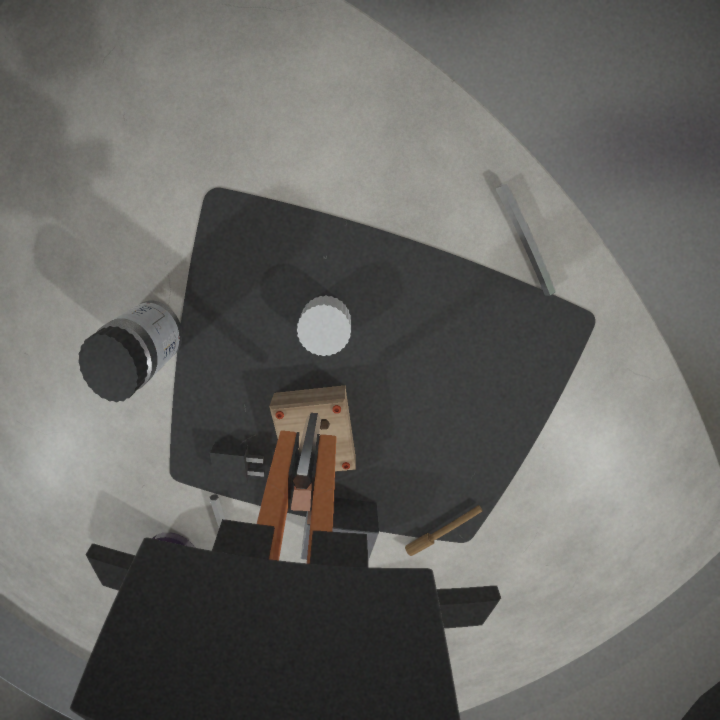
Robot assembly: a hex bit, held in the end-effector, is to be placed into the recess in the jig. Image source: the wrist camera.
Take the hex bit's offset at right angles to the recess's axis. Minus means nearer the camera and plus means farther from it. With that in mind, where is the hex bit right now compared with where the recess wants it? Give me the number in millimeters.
-9.2 mm
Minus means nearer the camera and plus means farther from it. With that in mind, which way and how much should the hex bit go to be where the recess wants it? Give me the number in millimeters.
+9.2 mm
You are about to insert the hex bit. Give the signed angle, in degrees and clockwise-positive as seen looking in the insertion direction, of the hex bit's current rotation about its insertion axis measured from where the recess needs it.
+12.9°
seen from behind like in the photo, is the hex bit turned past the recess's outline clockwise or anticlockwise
clockwise
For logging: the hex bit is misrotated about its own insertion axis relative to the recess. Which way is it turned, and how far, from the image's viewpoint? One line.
clockwise 12.9 degrees
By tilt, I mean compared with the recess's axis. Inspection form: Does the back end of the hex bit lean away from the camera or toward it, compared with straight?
The back end leans 11.3° toward the camera.
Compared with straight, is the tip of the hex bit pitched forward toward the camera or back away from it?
The tip is pitched back away from the camera.
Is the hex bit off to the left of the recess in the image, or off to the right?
It's off to the left.
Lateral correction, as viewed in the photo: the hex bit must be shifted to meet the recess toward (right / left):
Right
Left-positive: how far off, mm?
5.9 mm
